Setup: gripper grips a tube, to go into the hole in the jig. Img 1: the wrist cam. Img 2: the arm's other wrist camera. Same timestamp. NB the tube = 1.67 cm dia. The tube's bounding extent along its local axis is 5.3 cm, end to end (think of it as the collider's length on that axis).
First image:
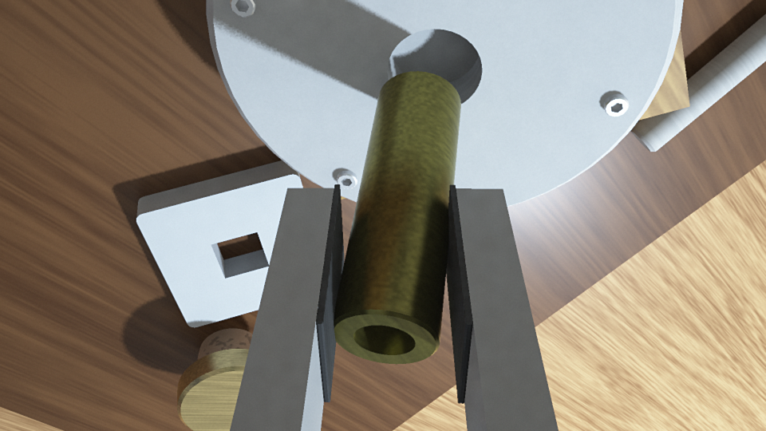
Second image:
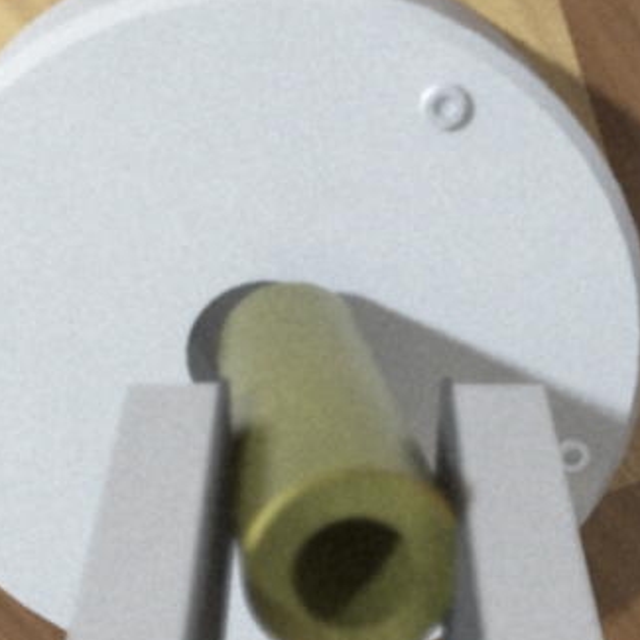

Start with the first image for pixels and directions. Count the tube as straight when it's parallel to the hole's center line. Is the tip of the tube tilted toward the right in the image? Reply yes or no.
yes
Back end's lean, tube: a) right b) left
b
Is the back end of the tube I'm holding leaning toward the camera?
No.
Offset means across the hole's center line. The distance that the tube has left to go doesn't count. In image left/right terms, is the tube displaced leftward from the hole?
Yes
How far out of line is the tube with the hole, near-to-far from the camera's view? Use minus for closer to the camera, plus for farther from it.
+3 mm
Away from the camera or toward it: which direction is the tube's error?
Away from the camera.
